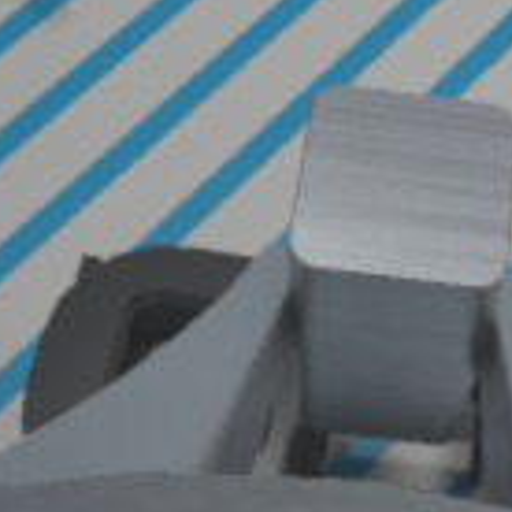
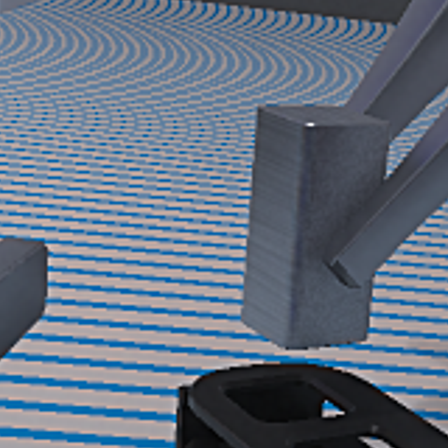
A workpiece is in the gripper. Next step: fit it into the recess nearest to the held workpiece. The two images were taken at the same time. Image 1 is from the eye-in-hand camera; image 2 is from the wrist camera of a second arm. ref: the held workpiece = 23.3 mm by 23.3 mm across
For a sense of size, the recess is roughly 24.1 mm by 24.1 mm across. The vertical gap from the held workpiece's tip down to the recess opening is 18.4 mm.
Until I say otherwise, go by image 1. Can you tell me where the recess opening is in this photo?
(406, 409)
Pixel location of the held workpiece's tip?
(385, 362)
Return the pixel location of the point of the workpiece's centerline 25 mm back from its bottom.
(394, 285)
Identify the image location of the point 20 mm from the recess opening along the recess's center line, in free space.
(415, 359)
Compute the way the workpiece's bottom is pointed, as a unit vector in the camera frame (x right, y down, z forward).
[-0.08, 0.42, 0.90]
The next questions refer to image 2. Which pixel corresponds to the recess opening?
(286, 397)
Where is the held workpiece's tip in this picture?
(303, 330)
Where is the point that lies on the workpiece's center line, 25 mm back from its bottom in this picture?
(313, 226)
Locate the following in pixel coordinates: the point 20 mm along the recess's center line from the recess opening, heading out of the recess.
(293, 318)
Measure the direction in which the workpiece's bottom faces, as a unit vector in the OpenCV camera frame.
[-0.12, 0.94, 0.32]
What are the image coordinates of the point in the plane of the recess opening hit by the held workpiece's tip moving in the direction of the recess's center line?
(296, 403)
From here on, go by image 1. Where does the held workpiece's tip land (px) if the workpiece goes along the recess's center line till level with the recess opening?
(379, 407)
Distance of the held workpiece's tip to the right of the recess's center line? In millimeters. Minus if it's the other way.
-4.2
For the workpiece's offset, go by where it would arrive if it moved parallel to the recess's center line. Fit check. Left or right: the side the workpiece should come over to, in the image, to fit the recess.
Right
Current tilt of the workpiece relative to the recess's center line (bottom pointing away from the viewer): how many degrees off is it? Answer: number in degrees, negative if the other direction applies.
0.0
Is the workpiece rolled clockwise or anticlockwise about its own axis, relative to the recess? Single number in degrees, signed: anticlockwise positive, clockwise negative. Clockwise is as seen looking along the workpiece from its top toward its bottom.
+2.6
